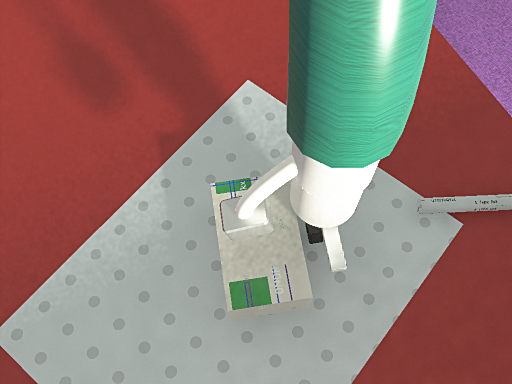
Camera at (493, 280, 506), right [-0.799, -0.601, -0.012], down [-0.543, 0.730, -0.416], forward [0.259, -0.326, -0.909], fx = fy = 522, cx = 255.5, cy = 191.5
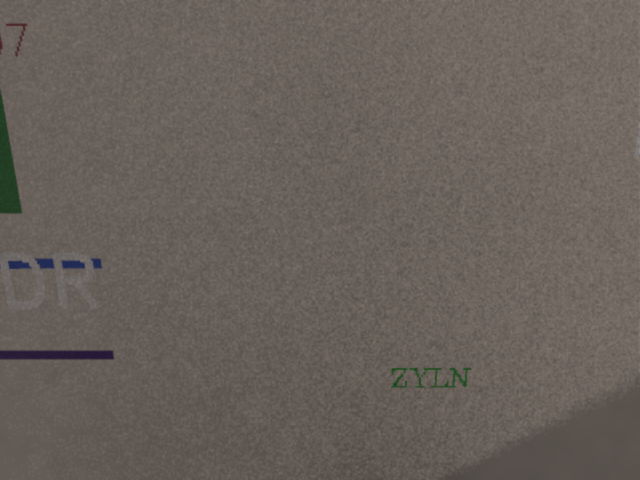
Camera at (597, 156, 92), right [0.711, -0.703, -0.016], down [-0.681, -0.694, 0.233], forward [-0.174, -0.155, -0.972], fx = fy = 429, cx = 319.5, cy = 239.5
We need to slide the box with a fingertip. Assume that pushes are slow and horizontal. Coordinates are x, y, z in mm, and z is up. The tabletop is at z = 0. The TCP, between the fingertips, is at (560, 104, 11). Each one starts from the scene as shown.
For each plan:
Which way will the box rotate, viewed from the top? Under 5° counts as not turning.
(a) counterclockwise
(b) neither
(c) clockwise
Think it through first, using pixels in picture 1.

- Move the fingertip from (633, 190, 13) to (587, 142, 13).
Center of mass: (259, 245)
Path: (203, 256) to (270, 246)
The line of the push goes through the center of mass.
That leaves almost no lever to turn it.
Answer: b

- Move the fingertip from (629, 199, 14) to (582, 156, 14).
Center of mass: (259, 245)
Path: (200, 265) to (265, 259)
Looking along the push, its line passes 13 mm right of the center of mass.
Pushing on the right turns it counterclockwise.
Answer: a

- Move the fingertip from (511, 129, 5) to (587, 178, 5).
Center of mass: (259, 245)
Path: (340, 283) to (248, 276)
Looking along the push, its line passes 27 mm left of the center of mass.
Pushing on the left turns it clockwise.
Answer: c

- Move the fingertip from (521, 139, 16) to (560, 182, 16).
Center of mass: (259, 245)
Path: (326, 282) to (268, 294)
Looking along the push, its line passes 47 mm left of the center of mass.
Pushing on the left turns it clockwise.
Answer: c

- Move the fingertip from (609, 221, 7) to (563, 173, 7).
Center of mass: (259, 245)
Path: (202, 297) to (271, 286)
Looking along the push, its line passes 38 mm right of the center of mass.
Pushing on the right turns it counterclockwise.
Answer: a

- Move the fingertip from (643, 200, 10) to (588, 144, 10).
Center of mass: (259, 245)
Path: (189, 259) to (267, 247)
The line of the push goes through the center of mass.
That leaves almost no lever to turn it.
Answer: b
